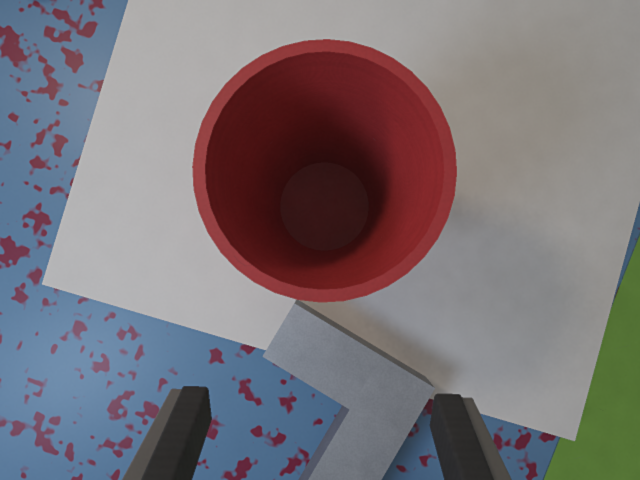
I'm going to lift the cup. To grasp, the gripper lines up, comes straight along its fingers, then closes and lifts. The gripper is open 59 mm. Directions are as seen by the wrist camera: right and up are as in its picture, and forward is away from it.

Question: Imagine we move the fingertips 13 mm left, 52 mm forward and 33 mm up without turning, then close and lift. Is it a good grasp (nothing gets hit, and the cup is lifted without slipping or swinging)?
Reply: No

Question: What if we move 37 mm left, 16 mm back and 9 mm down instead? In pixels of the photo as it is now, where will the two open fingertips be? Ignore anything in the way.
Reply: [33, 467] and [288, 476]

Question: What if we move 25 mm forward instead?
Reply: [230, 373] and [410, 378]

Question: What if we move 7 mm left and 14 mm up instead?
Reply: [184, 351] and [404, 357]

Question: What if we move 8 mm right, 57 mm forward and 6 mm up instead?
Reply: [267, 332] and [414, 336]
